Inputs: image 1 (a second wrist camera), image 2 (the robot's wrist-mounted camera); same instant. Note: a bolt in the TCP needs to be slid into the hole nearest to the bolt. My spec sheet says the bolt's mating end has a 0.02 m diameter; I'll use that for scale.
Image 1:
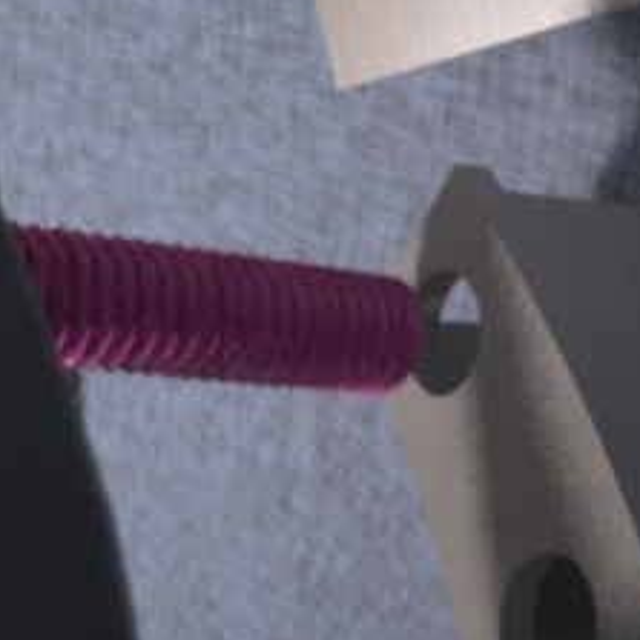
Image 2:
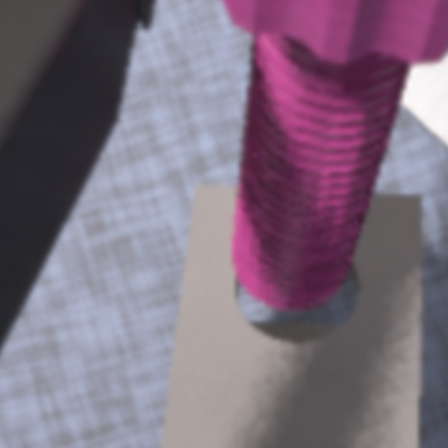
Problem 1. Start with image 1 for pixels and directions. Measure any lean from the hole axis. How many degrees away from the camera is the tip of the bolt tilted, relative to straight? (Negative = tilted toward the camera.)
5°
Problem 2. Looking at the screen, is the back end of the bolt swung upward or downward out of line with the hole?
upward
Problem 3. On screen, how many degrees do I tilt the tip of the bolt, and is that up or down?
4°, up
